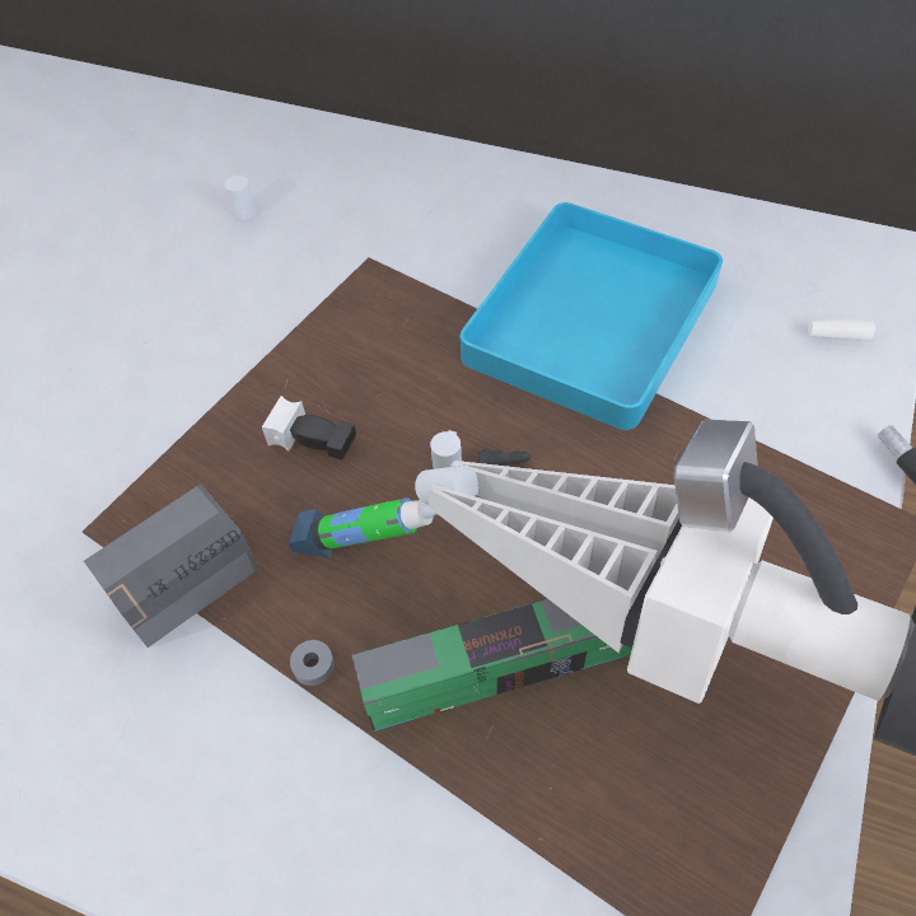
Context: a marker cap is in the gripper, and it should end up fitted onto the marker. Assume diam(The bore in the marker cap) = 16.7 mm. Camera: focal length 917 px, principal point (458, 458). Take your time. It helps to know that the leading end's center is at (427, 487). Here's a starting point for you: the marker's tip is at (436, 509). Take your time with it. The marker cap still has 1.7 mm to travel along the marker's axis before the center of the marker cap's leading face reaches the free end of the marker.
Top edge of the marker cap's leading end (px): (424, 470)
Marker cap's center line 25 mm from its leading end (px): (459, 483)
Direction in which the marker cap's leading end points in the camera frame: [-0.71, 0.10, 0.69]
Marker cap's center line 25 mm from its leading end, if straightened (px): (463, 479)
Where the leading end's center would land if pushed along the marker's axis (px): (424, 487)
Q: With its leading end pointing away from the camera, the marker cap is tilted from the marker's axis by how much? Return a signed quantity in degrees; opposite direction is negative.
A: 9
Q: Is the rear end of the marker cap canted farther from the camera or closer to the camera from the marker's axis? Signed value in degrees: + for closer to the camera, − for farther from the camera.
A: 9
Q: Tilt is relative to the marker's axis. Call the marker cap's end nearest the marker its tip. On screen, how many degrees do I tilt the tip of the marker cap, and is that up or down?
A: 4°, down
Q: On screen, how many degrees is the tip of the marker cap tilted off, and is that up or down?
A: 4°, up
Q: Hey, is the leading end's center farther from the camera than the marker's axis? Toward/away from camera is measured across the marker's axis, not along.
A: No
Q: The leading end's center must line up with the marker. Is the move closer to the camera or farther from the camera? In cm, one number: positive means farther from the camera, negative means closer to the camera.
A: 0.6
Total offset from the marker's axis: 1.5 cm
